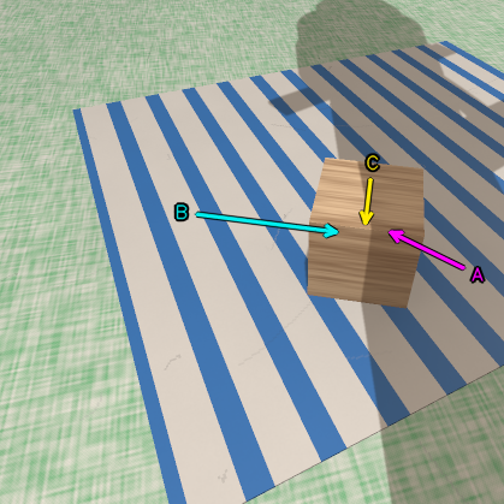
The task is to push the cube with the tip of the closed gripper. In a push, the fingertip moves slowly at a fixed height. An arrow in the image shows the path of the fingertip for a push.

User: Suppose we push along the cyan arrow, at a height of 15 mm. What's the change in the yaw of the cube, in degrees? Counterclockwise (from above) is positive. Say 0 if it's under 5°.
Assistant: 0
